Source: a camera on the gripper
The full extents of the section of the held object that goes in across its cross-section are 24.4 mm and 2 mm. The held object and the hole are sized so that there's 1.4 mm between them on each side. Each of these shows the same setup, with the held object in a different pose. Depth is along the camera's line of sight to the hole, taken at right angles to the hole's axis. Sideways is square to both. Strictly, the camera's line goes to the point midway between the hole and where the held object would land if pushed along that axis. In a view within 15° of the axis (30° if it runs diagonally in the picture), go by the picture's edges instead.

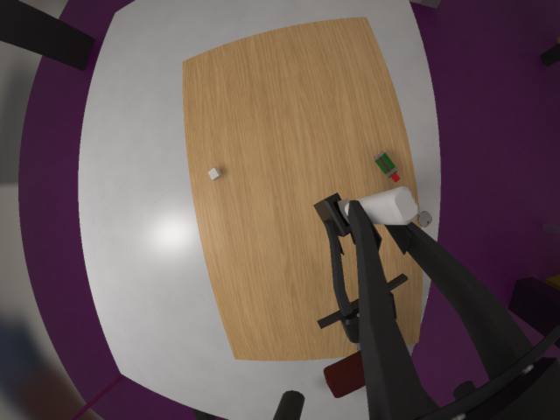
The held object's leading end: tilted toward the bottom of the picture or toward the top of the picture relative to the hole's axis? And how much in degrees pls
0°
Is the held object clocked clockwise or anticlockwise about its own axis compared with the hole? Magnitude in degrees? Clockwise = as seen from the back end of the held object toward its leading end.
0°
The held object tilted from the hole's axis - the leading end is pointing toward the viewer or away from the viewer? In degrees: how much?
0°
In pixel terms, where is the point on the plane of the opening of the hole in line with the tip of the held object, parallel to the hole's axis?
(340, 213)
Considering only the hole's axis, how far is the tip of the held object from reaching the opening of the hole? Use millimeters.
Hard to tell at this size: about 0 to 10 mm. A closer look would settle it.

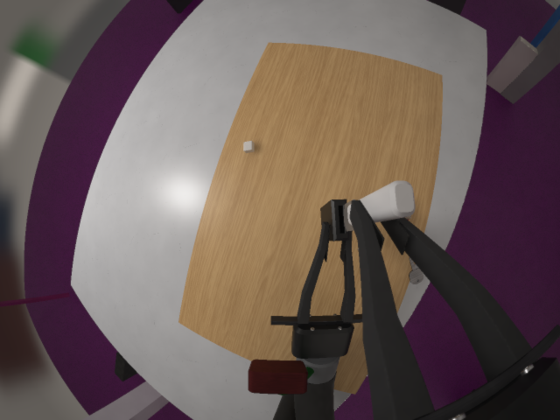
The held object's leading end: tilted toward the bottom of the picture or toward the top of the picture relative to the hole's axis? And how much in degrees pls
0°
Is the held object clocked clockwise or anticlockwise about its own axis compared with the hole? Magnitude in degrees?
0°
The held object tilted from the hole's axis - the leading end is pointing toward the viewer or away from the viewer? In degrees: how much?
0°
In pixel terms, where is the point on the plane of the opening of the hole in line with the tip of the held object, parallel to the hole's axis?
(341, 219)
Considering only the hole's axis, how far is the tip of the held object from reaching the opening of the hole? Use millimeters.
Hard to tell at this size: about 0 to 13 mm. A closer look would settle it.

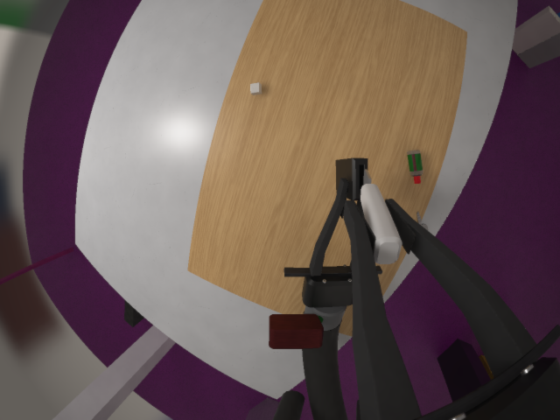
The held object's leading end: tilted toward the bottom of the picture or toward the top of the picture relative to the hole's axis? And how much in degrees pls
up, 18°
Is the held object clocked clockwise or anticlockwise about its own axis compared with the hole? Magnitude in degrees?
anticlockwise, 1°
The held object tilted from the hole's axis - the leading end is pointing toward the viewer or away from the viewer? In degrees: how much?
away, 11°
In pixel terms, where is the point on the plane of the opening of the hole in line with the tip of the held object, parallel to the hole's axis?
(362, 179)
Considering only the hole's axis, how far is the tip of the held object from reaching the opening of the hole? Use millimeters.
Hard to tell at this size: about 0 to 9 mm. A closer look would settle it.

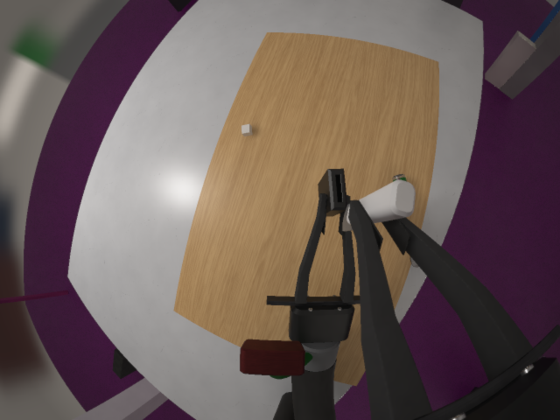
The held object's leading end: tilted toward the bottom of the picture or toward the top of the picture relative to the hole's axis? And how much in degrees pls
0°
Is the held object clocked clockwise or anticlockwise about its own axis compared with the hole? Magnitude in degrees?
clockwise, 15°
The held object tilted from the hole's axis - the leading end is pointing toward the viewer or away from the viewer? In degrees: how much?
0°
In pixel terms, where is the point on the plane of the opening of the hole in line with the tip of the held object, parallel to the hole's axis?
(343, 218)
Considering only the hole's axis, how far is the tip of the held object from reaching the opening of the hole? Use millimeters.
Hard to tell at this size: about 0 to 4 mm. A closer look would settle it.

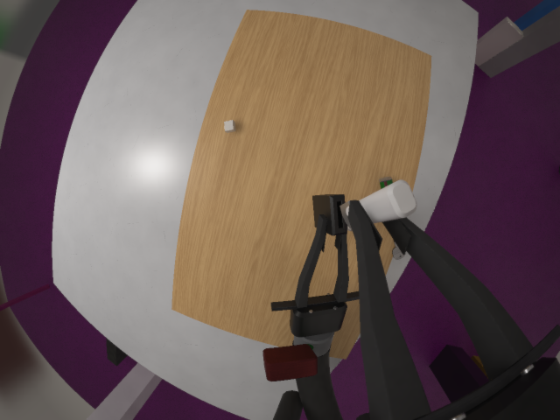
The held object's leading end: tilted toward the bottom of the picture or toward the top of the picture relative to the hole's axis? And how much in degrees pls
down, 9°
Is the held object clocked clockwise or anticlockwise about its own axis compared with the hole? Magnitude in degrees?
anticlockwise, 18°
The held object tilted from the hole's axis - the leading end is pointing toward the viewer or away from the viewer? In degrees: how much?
away, 10°
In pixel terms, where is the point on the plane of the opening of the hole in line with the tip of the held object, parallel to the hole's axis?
(337, 216)
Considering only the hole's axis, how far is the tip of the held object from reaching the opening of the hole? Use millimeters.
Hard to tell at this size: about 0 to 21 mm. A closer look would settle it.

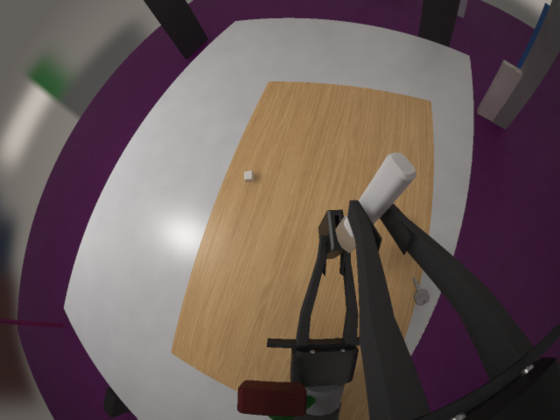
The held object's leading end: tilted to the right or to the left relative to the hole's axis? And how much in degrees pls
left, 5°
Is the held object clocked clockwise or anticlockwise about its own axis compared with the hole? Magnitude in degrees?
anticlockwise, 22°
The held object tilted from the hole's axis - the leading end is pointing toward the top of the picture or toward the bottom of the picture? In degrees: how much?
down, 10°
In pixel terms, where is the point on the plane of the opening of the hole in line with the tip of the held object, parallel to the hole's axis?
(337, 246)
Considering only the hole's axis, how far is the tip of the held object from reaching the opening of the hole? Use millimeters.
Hard to tell at this size: about 0 to 14 mm. A closer look would settle it.

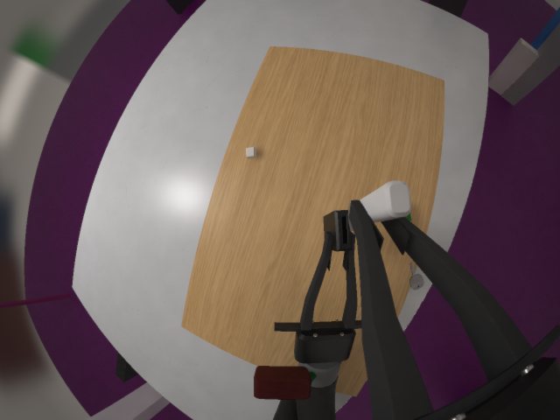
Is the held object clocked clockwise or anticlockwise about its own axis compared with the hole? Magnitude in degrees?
0°
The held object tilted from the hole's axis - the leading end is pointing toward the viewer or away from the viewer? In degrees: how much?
away, 4°
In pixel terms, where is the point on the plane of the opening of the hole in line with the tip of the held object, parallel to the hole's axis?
(345, 219)
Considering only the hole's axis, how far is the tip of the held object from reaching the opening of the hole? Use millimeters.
Hard to tell at this size: about 0 to 17 mm. A closer look would settle it.

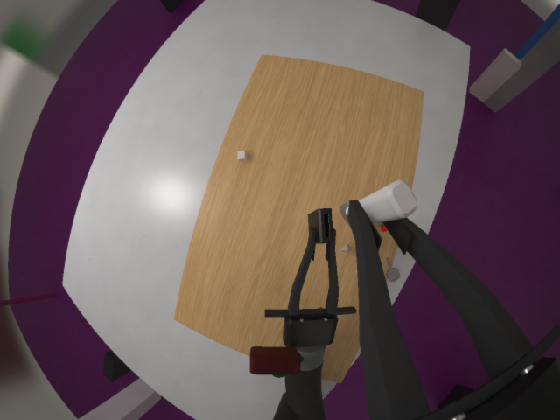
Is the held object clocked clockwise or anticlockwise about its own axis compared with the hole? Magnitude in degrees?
anticlockwise, 29°
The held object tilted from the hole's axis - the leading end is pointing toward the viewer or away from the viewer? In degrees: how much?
away, 4°
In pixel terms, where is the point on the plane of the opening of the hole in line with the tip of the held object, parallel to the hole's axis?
(328, 222)
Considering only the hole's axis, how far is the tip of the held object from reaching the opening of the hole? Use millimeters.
Hard to tell at this size: about 30 to 57 mm. A closer look would settle it.
